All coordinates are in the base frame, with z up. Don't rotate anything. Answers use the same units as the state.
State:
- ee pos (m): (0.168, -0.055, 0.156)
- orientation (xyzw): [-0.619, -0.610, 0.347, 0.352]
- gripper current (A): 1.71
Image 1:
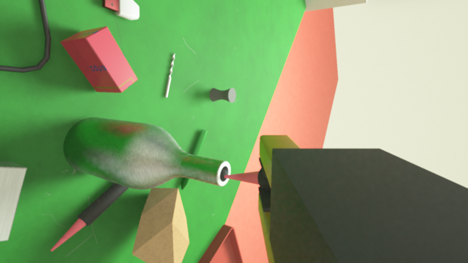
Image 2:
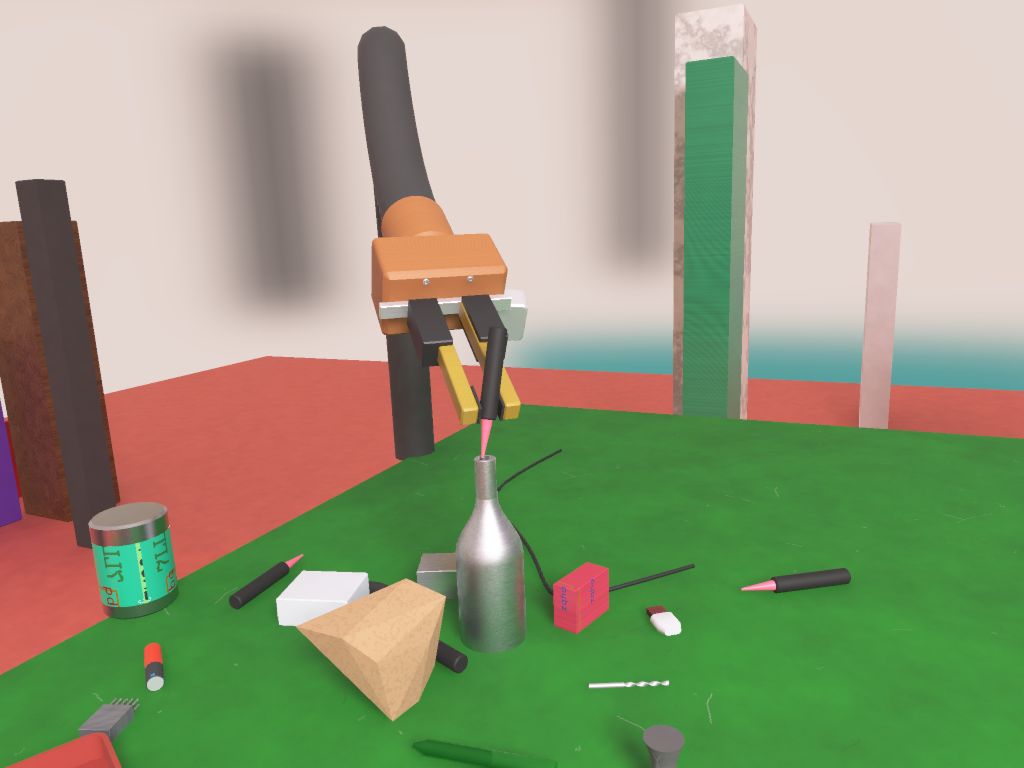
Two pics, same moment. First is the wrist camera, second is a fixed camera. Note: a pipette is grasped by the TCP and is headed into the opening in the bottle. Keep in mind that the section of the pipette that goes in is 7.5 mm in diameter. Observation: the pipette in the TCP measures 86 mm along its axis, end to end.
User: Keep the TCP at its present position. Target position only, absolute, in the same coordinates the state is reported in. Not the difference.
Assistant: (0.168, -0.055, 0.156)
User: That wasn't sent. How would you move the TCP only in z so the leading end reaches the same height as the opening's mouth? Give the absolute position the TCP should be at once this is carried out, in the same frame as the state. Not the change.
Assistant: (0.168, -0.055, 0.156)
